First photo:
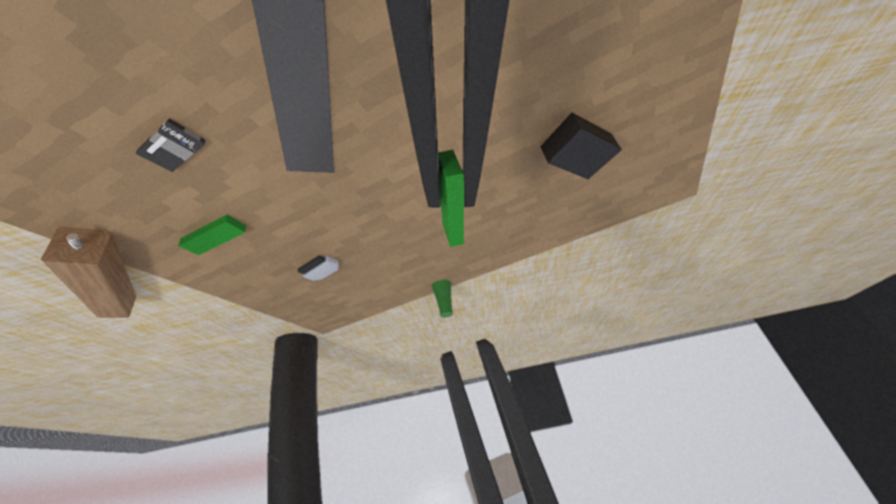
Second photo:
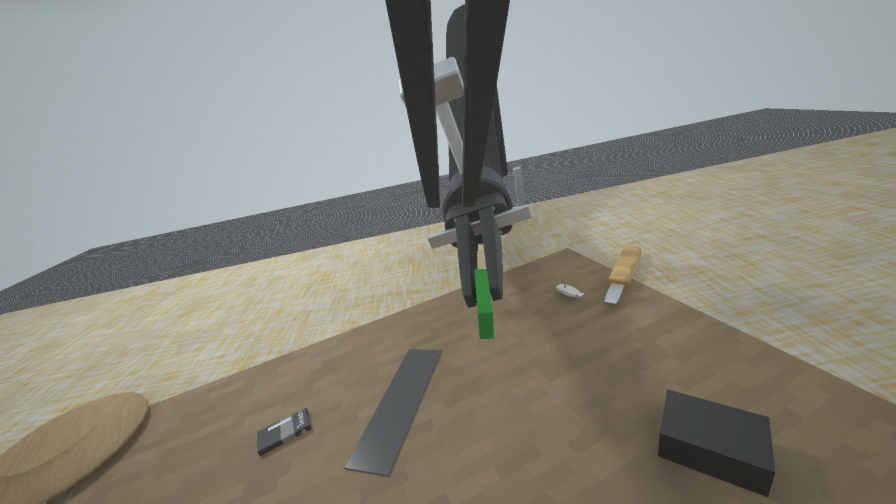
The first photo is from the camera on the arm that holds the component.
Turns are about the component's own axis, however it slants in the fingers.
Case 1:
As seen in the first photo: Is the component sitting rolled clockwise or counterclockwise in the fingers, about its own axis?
counterclockwise
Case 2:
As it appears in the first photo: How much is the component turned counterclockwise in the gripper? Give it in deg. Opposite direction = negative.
14
